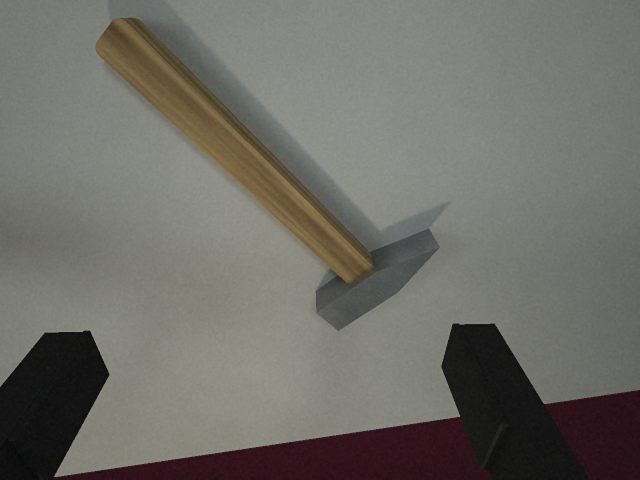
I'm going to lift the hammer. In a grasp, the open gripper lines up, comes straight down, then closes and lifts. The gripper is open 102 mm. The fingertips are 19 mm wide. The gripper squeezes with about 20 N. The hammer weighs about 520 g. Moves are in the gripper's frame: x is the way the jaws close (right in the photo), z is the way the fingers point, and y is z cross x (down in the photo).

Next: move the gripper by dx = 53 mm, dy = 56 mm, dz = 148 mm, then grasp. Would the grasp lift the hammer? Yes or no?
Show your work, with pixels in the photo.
Open fingertips: [297, 243] and [437, 241]
Their height above the table: 16 mm
Way in: a finger hits the hammer at [295, 235].
Answer: No
